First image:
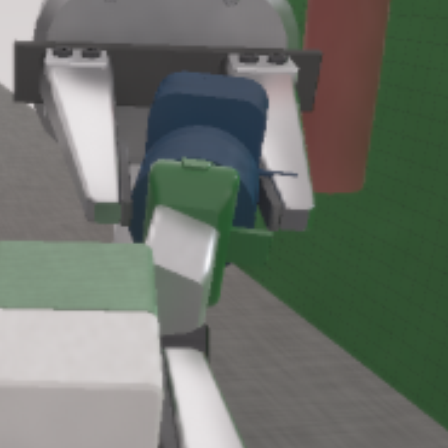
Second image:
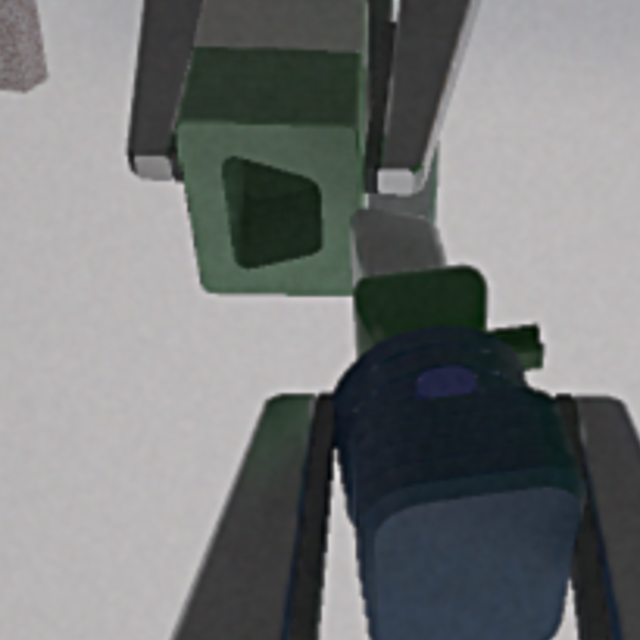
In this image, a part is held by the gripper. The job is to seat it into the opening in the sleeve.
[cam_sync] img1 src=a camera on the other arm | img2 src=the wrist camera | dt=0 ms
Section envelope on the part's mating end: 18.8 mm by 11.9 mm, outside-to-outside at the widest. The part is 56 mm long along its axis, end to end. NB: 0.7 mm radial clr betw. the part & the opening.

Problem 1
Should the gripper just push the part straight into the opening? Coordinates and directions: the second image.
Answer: No. Swing the part's tail end 10.3° left, pivoting on its leading end. Move the part 0.0165 m left and 0.0033 m to the far side. Then slide it straight in.
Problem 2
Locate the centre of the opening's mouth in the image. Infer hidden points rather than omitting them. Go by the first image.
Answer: [71, 323]
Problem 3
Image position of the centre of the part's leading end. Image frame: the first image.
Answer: [171, 304]
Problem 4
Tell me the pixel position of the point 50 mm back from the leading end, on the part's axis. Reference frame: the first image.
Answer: [201, 167]
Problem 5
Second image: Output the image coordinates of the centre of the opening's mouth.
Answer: [274, 216]
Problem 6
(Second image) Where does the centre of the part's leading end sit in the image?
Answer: [392, 248]
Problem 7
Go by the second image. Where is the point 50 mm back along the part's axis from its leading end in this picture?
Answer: [464, 547]
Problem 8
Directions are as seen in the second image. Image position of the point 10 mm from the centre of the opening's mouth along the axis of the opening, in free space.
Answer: [268, 264]
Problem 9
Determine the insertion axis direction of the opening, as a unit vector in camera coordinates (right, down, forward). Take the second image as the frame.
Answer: [-0.01, -0.78, 0.63]
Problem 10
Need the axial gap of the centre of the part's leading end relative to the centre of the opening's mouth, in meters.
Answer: 0.0081 m
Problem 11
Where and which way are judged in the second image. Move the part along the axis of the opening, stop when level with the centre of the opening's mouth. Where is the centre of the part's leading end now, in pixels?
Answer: [393, 210]
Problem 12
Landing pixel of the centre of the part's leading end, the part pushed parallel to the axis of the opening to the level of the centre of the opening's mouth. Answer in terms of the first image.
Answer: [173, 333]
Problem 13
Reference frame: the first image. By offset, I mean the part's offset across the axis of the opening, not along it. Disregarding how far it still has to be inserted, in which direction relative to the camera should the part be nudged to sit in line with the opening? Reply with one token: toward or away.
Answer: toward
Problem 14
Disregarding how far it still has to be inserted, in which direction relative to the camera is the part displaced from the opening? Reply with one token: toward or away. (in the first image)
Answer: away
